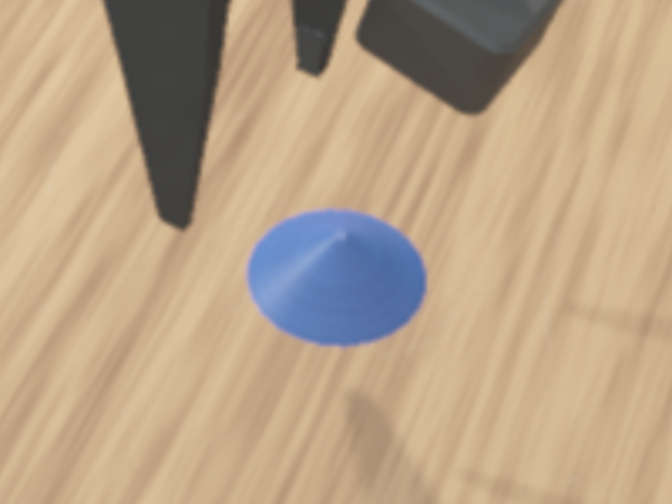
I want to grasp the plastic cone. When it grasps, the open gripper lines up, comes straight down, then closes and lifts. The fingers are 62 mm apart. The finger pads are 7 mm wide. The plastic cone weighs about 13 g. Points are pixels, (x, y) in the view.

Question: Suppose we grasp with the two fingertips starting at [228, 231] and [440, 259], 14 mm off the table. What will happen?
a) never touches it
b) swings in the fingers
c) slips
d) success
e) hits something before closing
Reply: c
